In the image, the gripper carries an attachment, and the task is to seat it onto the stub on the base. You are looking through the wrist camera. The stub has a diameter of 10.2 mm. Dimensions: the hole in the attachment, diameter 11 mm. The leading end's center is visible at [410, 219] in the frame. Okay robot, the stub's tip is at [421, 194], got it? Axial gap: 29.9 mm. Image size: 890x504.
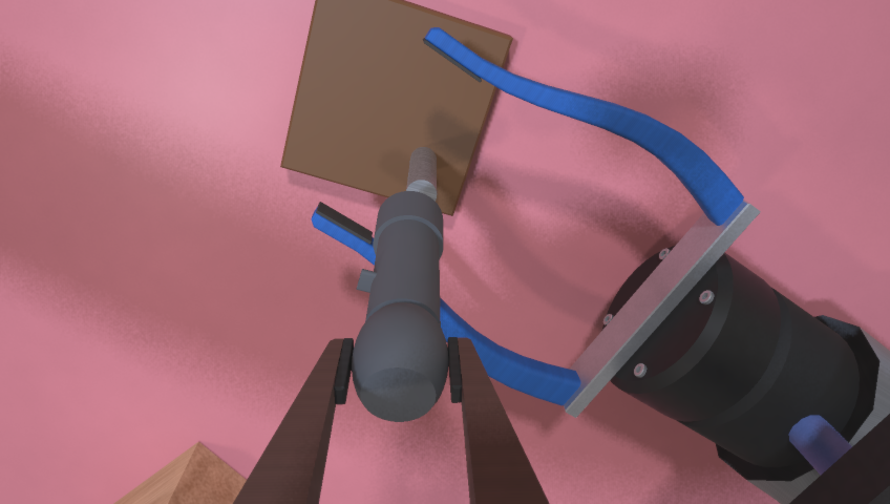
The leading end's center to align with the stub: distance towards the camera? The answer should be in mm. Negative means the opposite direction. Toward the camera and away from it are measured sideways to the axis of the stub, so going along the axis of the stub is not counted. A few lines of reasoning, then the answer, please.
Leading end at [410, 219], stub at [421, 194]
Gap along the axis ≈ 29.9 mm
Pushed straight on, it lands at [413, 185]
Its miss has a component of 8.0 px closer to the camera
Scale that way ≈ 2.9 px/mm
Offset = 8.0 / 2.9 = 2.8 mm
So: -2.8
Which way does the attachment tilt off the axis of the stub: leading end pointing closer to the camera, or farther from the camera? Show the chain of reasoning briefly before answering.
Leading end at [410, 219]
50 mm back along its center line: [402, 334]
If it were straight, that would be at [401, 307]
The difference has a component of 28.2 px farther from the camera
At about 4.03 px/mm, that's 28.2 / 4.03 = 7.0 mm
Its rear end leans asin(7.0 / 50) = 8° that way, so its leading end points closer to the camera
So: closer
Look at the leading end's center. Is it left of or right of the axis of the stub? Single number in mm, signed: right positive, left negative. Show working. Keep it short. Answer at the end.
Leading end at [410, 219], stub at [421, 194]
Gap along the axis ≈ 29.9 mm
Pushed straight on, it lands at [413, 185]
Its miss has a component of 8.4 px left
Scale that way ≈ 3.06 px/mm
Offset = 8.4 / 3.06 = 2.7 mm
So: -2.7
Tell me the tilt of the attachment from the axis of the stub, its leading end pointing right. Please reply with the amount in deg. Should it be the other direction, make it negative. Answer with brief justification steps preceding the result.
Leading end at [410, 219]
50 mm back along its center line: [402, 334]
If it were straight, that would be at [401, 307]
The difference has a component of 2.7 px right
At about 4.68 px/mm, that's 2.7 / 4.68 = 0.6 mm
Its rear end leans asin(0.6 / 50) = 1° that way, so its leading end points left
So: -1
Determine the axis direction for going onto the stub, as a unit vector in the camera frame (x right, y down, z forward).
[-0.01, -0.42, 0.91]
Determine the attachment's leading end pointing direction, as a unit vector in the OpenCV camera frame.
[-0.01, -0.54, 0.84]
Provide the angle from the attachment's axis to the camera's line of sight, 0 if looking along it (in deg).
30
